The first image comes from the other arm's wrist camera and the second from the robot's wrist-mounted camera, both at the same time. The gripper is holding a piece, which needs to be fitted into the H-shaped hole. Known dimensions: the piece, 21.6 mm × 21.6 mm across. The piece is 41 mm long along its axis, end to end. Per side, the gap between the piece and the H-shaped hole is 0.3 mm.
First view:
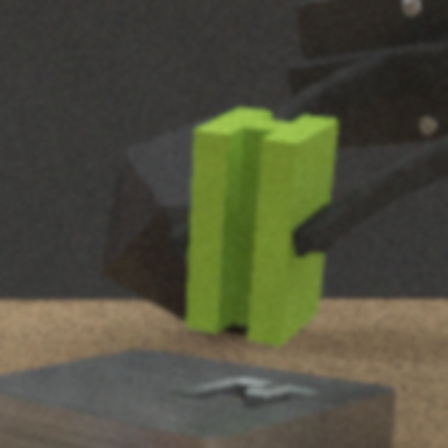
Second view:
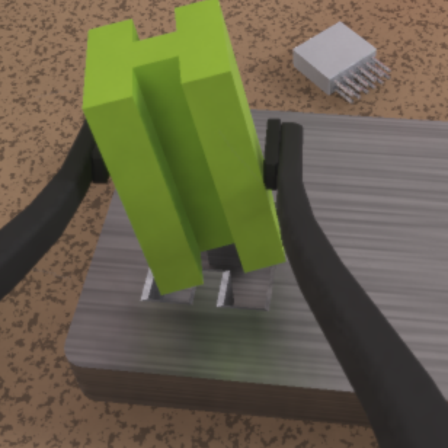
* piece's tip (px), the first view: [253, 320]
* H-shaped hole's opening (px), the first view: [244, 392]
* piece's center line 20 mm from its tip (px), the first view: [259, 228]
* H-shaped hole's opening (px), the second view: [216, 249]
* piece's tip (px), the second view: [218, 232]
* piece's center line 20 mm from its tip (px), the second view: [189, 149]
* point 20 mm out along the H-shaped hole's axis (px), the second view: [205, 186]
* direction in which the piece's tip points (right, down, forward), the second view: [0.18, 0.82, 0.54]
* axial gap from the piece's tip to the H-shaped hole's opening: 14.5 mm
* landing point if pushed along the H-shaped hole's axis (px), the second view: [225, 276]
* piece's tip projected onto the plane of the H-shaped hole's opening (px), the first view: [251, 386]
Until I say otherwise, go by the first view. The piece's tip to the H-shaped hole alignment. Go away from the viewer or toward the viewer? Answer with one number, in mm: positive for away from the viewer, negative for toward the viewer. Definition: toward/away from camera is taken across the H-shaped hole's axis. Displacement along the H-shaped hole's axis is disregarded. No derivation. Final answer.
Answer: -6.1
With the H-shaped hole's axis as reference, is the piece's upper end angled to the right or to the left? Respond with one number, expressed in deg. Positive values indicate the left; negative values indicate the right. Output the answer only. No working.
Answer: -3
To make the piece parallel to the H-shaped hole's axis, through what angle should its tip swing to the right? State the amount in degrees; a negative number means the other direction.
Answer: +3
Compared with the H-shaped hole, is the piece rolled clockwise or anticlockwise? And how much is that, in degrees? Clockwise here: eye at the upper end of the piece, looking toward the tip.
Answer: 17° anticlockwise
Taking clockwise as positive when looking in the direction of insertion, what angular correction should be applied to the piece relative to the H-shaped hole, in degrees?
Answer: 17°
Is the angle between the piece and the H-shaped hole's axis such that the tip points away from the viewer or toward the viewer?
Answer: away
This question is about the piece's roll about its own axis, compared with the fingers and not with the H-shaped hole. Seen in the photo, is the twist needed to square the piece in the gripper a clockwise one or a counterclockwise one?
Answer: It's a clockwise twist.
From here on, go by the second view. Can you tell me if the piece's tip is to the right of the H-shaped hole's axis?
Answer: yes
